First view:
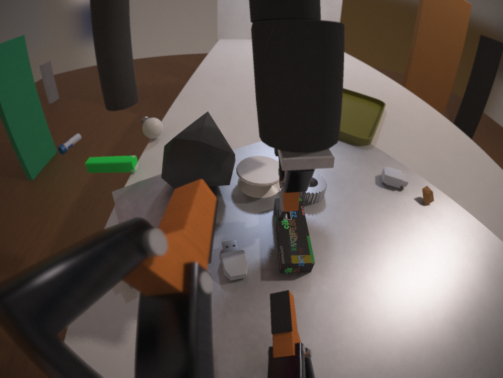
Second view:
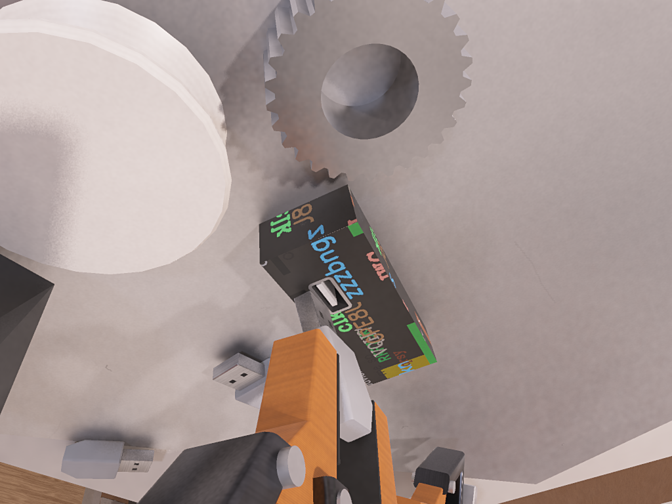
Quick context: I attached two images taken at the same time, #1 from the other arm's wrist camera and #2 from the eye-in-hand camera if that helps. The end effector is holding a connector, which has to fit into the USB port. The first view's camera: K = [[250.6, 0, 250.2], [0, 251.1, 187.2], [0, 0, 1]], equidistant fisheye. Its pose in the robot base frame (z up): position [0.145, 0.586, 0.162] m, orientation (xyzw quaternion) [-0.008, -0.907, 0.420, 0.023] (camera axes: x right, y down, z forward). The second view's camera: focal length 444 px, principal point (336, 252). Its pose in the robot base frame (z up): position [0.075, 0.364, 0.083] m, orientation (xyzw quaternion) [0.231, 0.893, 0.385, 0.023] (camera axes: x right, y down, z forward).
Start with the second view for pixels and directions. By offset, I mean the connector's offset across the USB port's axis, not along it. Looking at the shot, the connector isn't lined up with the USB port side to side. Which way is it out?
Left
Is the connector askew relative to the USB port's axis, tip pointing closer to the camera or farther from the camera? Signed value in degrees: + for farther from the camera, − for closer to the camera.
-4
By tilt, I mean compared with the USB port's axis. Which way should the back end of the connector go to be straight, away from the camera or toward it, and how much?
Toward the camera, 4 degrees.
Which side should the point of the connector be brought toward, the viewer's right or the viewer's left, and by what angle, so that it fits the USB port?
The viewer's right, 8°
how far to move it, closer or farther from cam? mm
closer, 1.0 mm
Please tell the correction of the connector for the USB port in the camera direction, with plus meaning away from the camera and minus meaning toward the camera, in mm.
-1.0 mm
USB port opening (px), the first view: (287, 213)
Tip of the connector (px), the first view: (281, 212)
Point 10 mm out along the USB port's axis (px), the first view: (288, 205)
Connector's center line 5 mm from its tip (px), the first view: (282, 208)
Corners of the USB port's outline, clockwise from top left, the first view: (283, 208), (289, 208), (291, 219), (285, 219)
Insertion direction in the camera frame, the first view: [-0.04, 0.76, 0.65]
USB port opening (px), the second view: (330, 296)
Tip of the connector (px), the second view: (312, 305)
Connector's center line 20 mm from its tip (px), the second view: (334, 377)
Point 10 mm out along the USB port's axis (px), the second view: (336, 329)
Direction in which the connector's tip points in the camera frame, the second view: [-0.28, -0.72, 0.64]
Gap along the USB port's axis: 1.0 mm
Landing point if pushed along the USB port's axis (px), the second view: (311, 301)
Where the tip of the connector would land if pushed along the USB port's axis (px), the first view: (281, 213)
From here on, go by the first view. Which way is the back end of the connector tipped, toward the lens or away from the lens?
Toward the lens
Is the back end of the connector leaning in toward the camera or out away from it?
toward
